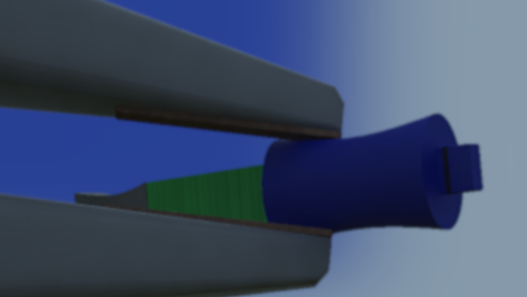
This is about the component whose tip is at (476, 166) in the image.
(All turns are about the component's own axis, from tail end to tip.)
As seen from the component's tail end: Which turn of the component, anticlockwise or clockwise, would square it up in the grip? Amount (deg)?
15° anticlockwise
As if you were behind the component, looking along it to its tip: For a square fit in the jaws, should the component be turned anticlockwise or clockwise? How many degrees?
15° anticlockwise
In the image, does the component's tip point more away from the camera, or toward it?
Toward
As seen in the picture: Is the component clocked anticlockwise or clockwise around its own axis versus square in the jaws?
Anticlockwise
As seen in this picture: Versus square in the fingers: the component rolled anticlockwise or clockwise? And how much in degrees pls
15° anticlockwise
